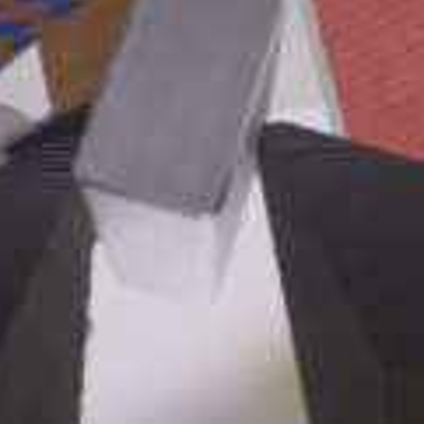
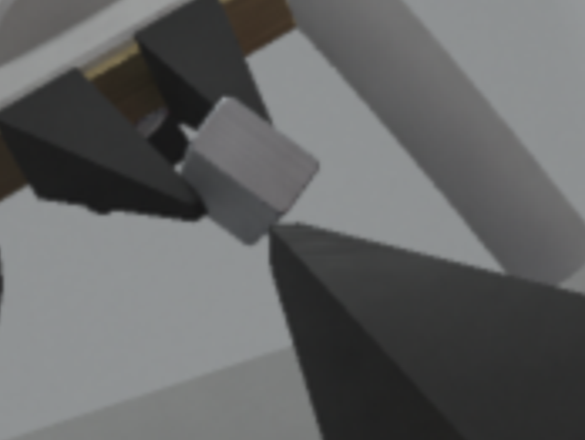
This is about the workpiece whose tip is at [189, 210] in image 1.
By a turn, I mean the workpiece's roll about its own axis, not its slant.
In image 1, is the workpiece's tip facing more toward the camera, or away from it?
away
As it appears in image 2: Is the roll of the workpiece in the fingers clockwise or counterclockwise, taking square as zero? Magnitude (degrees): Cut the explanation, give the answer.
counterclockwise, 22°
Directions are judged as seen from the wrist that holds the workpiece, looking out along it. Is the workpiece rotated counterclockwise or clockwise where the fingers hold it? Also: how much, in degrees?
clockwise, 22°
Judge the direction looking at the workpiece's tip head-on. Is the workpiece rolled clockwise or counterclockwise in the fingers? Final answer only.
counterclockwise
